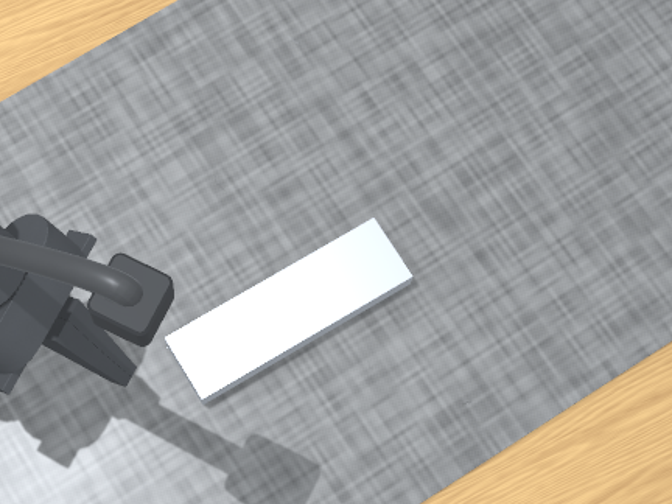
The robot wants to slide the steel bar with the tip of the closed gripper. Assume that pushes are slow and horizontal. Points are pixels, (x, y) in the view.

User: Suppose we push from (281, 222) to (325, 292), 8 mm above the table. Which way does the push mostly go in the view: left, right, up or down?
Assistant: down

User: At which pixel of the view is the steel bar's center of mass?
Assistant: (289, 310)

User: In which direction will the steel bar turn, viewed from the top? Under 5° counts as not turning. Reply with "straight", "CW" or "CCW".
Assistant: CW
